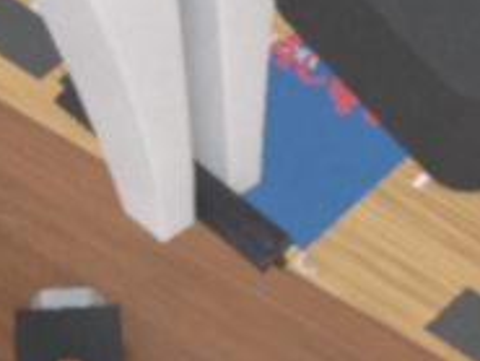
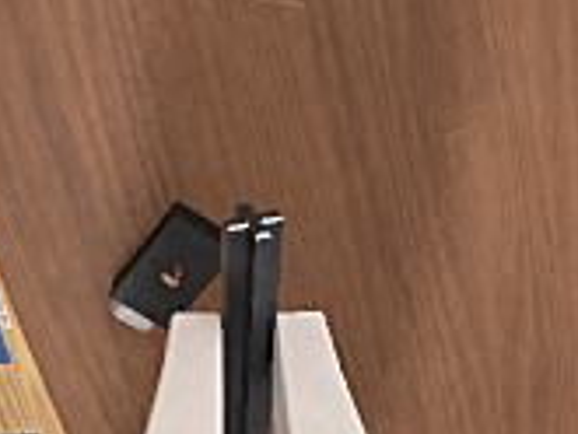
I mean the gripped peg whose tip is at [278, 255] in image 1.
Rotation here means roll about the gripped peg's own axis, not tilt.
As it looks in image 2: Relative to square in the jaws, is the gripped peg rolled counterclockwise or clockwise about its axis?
Counterclockwise

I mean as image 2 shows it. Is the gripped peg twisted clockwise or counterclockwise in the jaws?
Counterclockwise
